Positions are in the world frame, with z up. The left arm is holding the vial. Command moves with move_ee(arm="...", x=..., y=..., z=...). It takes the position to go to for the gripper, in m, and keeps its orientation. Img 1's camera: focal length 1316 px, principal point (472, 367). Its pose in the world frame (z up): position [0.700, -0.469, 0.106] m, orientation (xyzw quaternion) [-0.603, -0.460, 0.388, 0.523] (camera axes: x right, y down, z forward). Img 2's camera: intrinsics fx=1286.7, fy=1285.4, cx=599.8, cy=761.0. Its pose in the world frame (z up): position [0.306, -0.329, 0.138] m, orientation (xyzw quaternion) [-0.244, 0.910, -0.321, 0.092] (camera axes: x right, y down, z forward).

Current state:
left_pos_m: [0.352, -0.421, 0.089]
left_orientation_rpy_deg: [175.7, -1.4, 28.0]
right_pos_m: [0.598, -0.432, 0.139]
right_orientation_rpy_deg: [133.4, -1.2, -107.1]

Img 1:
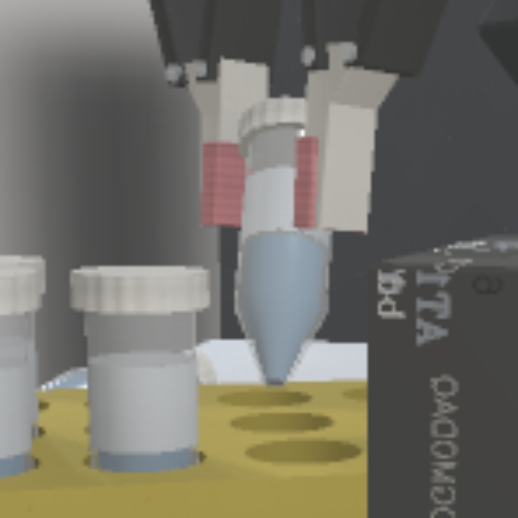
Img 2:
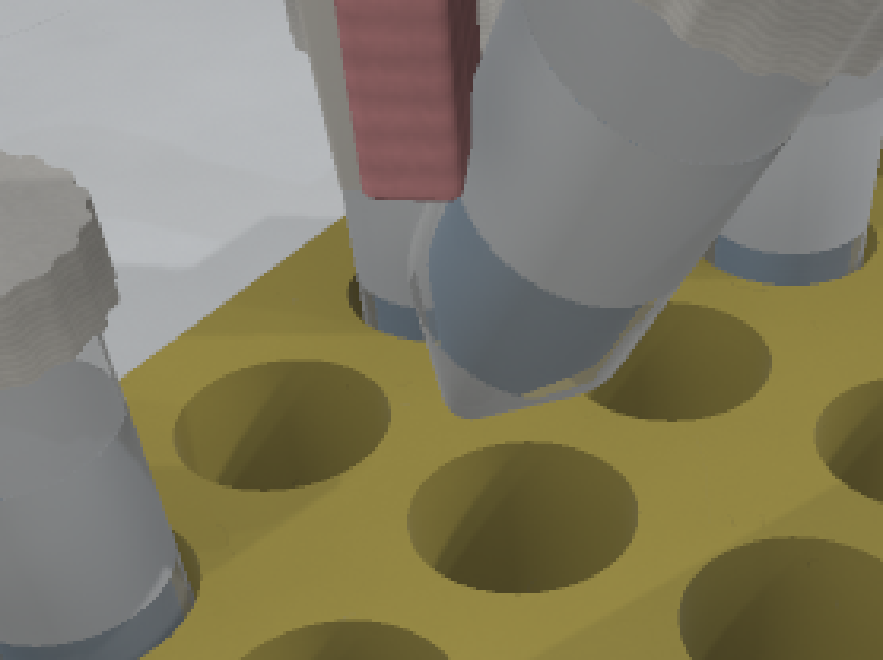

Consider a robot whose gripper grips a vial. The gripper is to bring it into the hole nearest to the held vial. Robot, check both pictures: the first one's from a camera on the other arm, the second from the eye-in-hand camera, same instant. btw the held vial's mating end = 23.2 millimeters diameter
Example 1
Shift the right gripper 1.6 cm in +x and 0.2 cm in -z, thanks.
move_ee(arm="right", x=0.614, y=-0.432, z=0.137)
